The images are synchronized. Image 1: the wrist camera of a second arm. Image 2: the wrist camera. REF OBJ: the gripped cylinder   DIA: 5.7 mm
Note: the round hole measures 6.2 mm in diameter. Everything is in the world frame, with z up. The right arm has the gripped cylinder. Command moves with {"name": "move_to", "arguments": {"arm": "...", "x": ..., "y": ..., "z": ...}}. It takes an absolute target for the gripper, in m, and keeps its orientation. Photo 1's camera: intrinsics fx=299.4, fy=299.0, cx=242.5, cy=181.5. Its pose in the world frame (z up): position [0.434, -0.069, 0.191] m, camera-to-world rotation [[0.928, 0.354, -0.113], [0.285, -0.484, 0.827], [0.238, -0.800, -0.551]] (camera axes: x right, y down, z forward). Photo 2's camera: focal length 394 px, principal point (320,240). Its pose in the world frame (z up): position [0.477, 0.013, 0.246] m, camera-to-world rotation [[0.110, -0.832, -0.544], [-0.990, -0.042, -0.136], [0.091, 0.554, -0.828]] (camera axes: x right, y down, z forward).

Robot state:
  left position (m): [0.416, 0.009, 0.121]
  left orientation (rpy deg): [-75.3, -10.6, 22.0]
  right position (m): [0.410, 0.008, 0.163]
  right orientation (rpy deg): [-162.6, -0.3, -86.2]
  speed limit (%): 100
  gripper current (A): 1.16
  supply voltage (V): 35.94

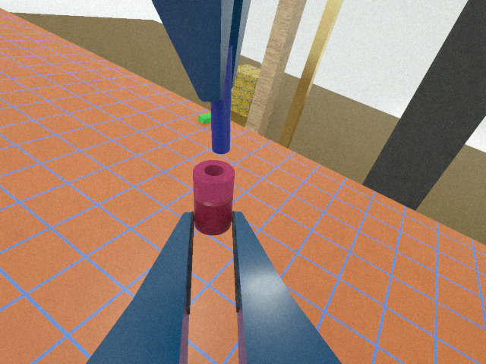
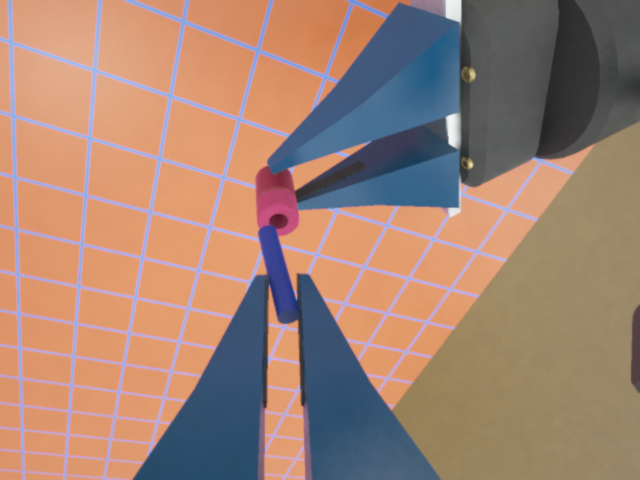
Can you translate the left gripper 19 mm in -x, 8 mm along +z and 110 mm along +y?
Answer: {"name": "move_to", "arguments": {"arm": "left", "x": 0.397, "y": 0.119, "z": 0.129}}
